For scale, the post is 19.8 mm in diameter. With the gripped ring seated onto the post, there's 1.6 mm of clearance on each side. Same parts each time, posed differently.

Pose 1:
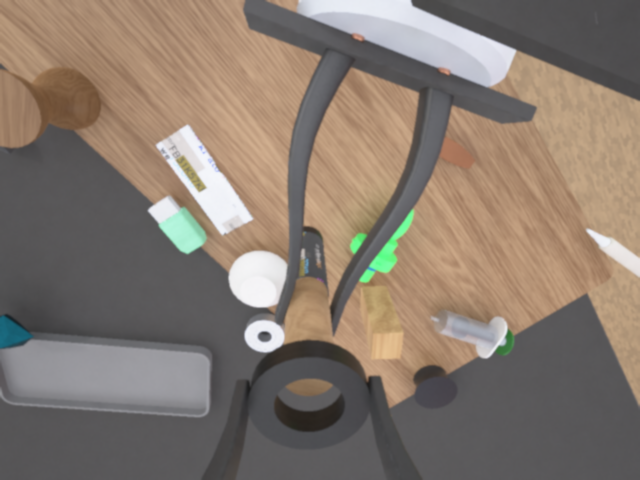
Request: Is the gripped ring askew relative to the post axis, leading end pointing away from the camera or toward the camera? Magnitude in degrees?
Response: 0°
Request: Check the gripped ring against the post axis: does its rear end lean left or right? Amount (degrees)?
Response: 0°
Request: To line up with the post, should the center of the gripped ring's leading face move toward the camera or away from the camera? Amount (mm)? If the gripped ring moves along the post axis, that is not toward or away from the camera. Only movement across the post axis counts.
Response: 0 mm
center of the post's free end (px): [309, 374]
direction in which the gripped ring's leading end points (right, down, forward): [-0.04, -0.39, 0.92]

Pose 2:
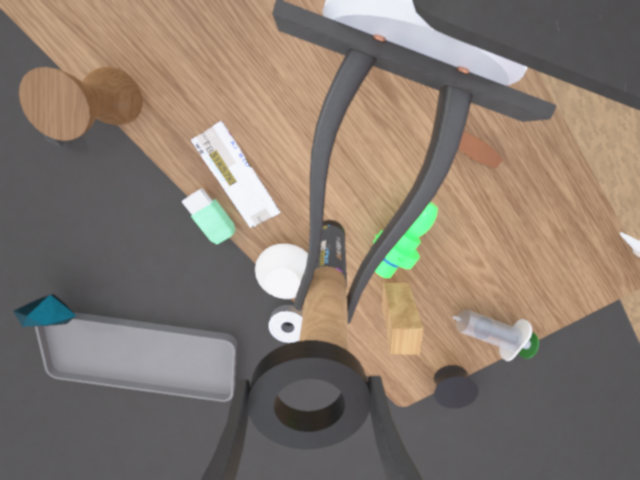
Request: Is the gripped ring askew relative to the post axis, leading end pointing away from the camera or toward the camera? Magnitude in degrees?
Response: 0°
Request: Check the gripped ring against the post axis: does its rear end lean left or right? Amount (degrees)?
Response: right, 5°
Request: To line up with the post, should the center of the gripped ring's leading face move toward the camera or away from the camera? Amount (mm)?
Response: toward, 1 mm
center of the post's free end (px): [322, 355]
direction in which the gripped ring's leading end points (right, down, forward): [-0.04, -0.40, 0.92]

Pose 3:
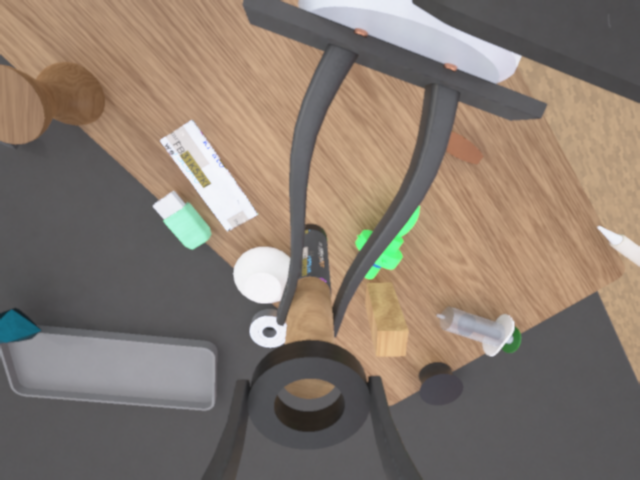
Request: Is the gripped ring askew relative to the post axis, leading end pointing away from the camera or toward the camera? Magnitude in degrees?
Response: away, 1°
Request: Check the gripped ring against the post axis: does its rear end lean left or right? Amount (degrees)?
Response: right, 1°
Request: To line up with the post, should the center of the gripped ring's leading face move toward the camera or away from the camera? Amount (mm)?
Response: 0 mm
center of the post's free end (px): [309, 378]
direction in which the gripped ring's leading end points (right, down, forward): [-0.04, -0.39, 0.92]

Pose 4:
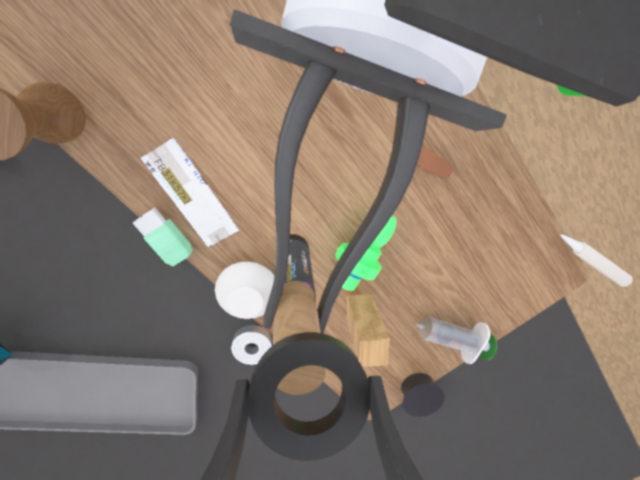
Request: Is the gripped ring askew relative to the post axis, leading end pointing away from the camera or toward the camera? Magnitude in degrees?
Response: away, 17°
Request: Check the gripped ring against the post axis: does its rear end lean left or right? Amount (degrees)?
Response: right, 1°
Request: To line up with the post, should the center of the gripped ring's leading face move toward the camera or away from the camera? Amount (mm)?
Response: 0 mm
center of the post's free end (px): [298, 373]
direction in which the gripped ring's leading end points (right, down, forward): [-0.09, -0.05, 0.99]
